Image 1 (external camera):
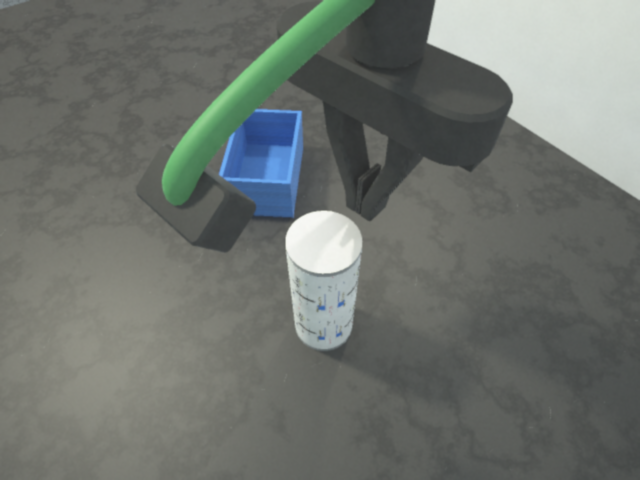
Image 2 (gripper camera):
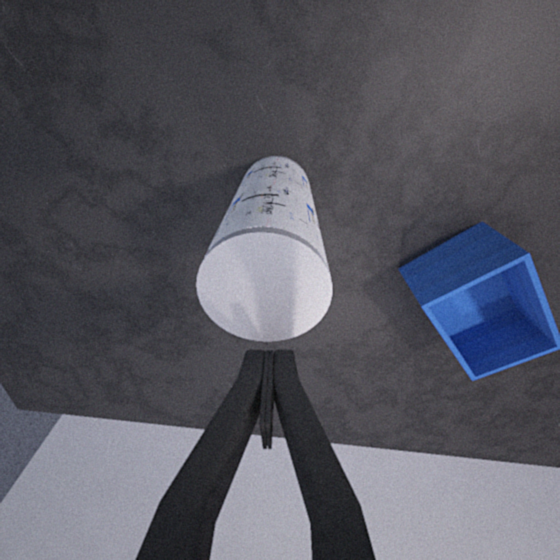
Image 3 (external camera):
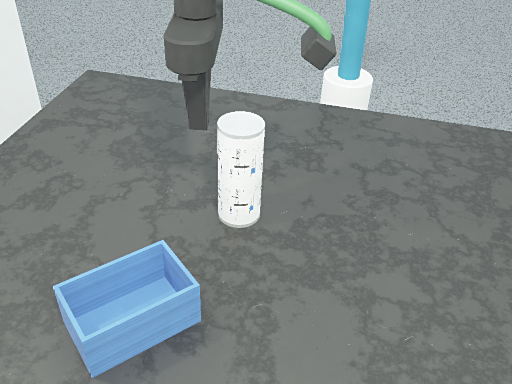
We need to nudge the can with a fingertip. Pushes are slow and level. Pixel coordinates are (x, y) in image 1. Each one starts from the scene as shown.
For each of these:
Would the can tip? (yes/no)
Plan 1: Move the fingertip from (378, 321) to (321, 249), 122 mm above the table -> yes
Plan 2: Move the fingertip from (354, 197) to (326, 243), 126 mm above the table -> yes
